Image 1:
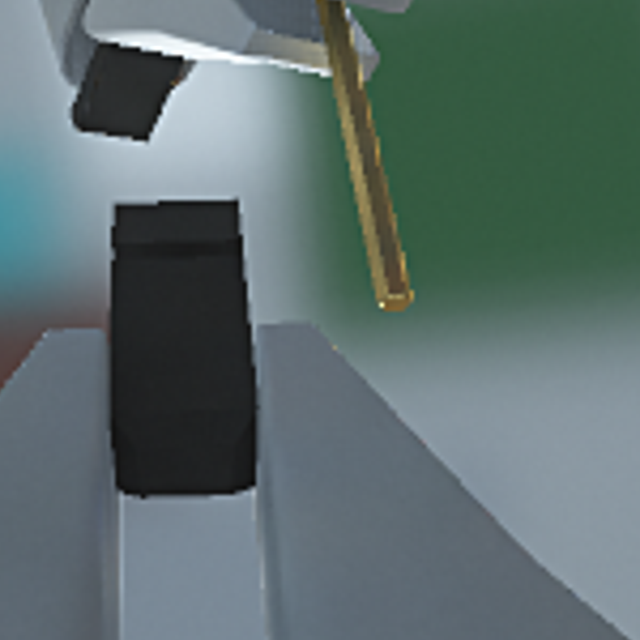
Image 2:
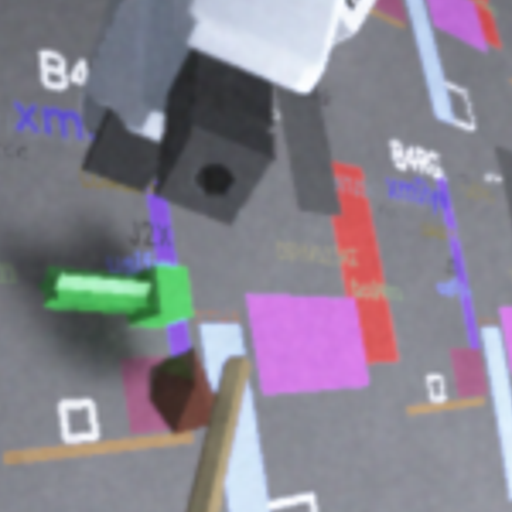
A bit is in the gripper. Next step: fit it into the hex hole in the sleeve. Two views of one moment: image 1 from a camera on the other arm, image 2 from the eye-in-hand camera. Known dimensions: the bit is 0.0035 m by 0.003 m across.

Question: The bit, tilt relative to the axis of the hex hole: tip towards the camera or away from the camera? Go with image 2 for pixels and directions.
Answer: away
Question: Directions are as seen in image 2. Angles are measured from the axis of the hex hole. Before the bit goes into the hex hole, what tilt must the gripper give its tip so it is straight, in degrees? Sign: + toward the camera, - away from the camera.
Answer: +6°
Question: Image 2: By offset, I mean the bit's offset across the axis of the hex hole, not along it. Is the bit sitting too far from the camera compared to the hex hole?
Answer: Yes
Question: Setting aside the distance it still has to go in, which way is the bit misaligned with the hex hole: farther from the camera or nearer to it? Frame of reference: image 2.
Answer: Farther
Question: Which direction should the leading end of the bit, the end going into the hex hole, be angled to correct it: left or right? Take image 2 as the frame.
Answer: left
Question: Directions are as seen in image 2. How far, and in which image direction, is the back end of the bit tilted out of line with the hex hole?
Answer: 8° to the left
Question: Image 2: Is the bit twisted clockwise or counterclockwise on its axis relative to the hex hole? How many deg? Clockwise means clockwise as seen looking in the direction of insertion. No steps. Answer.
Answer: 0°
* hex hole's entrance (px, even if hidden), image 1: (176, 240)
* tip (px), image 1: (395, 304)
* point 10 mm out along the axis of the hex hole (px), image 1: (174, 165)
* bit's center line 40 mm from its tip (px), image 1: (335, 24)
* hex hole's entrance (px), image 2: (213, 180)
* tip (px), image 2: (237, 363)
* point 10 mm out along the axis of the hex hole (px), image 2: (209, 241)
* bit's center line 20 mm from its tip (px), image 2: (208, 488)
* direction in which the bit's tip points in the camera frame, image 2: [0.18, -0.67, 0.72]
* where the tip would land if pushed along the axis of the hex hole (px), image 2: (237, 339)
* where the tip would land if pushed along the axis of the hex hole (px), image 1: (402, 334)
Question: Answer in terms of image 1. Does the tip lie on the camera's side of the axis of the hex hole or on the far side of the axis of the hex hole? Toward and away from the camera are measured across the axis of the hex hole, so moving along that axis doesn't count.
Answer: far side
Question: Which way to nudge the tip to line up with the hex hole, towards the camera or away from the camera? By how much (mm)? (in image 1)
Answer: towards, 16.0 mm
